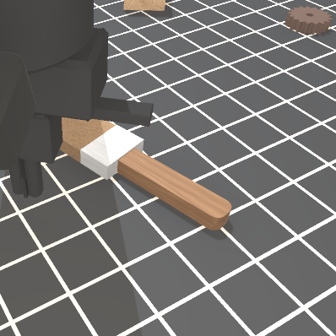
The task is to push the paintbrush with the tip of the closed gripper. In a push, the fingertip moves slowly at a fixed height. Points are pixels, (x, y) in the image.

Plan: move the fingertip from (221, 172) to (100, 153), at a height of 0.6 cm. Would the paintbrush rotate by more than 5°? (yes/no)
no

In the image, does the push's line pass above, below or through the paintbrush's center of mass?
Through it

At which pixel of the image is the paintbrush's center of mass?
(119, 156)

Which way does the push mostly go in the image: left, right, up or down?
left
